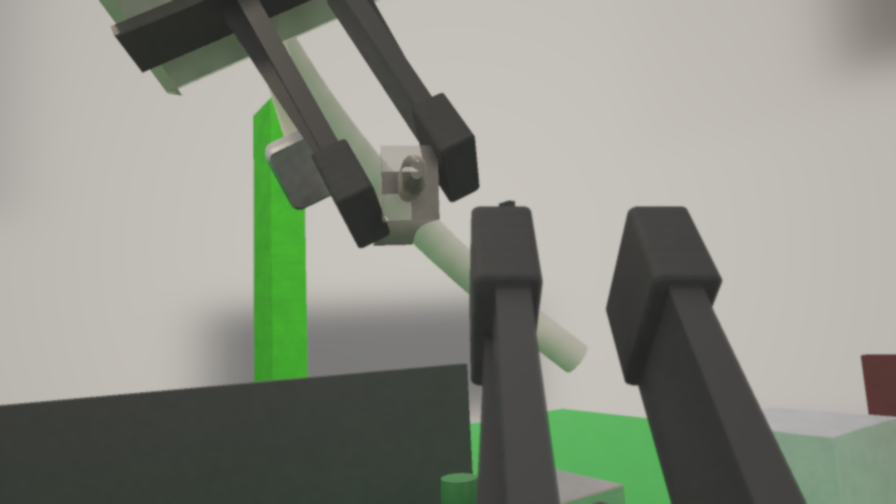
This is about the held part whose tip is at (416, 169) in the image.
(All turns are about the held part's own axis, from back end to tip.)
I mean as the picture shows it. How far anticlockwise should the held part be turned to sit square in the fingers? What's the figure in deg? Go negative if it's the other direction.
+25.6
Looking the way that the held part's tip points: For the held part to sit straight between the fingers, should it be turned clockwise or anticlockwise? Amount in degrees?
25.6° clockwise
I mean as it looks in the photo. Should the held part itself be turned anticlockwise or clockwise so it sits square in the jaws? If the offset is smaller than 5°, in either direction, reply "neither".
anticlockwise
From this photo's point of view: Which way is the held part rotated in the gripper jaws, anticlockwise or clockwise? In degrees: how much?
25.6° clockwise
